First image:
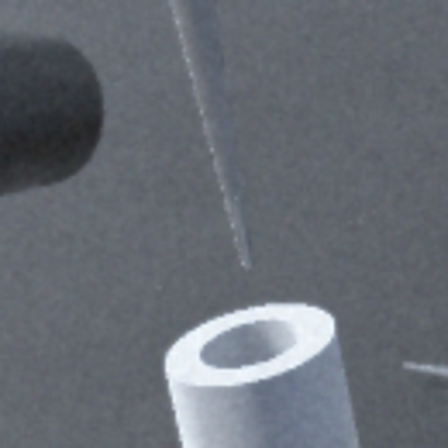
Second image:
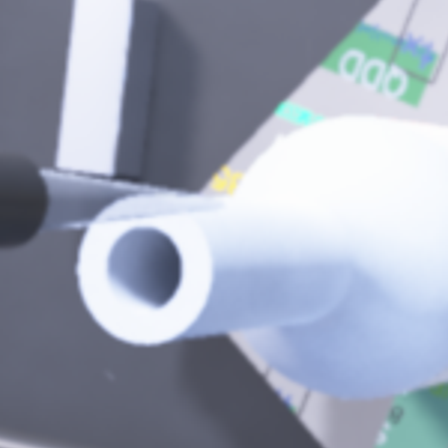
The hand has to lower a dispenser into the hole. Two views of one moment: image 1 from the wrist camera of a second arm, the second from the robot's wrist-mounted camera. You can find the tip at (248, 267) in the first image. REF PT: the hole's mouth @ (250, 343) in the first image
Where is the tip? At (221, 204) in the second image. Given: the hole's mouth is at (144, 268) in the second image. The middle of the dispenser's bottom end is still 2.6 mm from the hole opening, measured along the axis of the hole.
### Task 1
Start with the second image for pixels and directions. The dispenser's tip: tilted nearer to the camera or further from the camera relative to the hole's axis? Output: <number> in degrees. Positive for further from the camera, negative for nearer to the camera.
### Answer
0.0

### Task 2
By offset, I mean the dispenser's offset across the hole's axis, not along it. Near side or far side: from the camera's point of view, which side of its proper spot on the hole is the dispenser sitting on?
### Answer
Near side

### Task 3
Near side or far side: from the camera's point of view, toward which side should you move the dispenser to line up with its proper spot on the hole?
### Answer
Far side

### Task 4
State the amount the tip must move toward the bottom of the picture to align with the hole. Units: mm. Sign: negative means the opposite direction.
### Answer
7

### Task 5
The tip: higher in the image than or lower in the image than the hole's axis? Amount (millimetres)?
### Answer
higher, 7 mm
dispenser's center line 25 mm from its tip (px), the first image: (201, 40)
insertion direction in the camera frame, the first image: [0.17, 0.97, 0.19]
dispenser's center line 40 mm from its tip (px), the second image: (35, 200)
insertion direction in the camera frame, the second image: [0.38, 0.03, 0.92]
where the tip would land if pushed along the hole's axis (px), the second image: (230, 204)
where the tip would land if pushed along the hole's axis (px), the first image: (253, 289)

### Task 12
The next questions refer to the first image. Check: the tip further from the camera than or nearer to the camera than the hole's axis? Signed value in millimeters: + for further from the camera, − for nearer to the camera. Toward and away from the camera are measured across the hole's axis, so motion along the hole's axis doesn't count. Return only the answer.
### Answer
13
